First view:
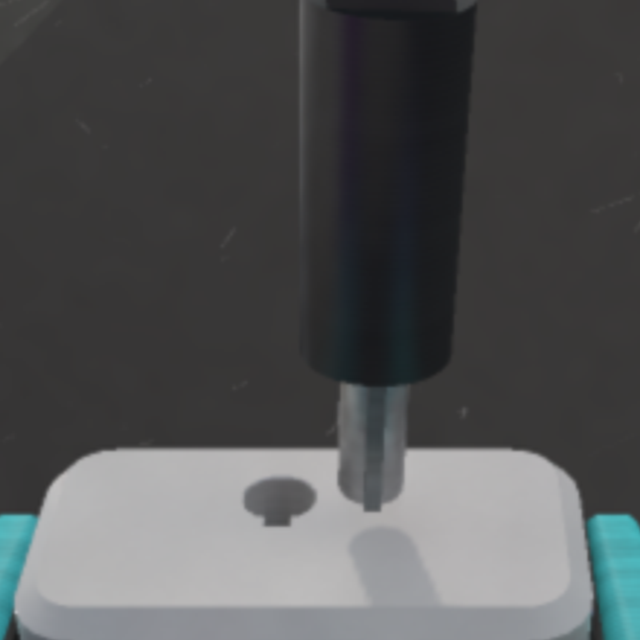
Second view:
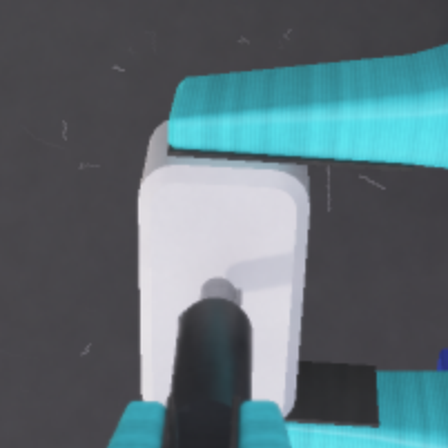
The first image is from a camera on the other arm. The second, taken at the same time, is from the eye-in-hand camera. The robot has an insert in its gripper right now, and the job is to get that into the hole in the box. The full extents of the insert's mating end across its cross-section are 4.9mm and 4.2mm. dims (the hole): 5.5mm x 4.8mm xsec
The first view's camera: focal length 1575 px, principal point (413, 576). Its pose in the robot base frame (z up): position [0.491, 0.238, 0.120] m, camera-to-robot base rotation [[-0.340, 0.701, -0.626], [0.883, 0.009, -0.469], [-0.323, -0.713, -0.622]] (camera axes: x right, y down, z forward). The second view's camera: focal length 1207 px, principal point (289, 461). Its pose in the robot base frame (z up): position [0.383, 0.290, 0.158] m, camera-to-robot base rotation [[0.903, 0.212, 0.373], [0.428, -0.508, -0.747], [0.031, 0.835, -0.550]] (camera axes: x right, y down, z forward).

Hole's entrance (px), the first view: (279, 497)
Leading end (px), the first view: (370, 486)
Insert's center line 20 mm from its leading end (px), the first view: (381, 199)
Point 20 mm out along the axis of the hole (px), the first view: (261, 221)
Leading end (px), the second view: (218, 292)
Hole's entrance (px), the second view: (196, 324)
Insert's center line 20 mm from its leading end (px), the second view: (212, 378)
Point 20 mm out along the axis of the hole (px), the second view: (187, 417)
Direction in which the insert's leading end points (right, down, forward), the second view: [-0.02, -0.57, 0.82]
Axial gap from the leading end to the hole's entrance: 3 mm
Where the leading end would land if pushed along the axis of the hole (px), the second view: (218, 281)
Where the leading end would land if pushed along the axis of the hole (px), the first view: (371, 520)

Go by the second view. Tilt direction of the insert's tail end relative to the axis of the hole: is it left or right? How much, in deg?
0°

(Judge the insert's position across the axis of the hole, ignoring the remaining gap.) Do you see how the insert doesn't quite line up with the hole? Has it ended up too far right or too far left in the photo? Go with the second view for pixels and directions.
It's ended up too far right.

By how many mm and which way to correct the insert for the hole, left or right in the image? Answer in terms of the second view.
2 mm left

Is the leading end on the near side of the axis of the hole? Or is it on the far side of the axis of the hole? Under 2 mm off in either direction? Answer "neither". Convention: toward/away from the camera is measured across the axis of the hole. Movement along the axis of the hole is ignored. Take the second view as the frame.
Near side

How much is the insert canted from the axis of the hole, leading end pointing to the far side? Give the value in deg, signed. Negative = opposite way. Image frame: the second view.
3

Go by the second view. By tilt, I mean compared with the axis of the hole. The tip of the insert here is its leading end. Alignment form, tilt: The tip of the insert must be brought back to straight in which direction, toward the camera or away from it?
The tip must be brought back 3° toward the camera.

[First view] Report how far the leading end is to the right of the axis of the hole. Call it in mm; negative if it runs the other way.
6

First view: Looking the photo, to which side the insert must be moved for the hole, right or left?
Left

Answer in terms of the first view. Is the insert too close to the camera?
Yes.

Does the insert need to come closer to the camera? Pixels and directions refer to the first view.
No.
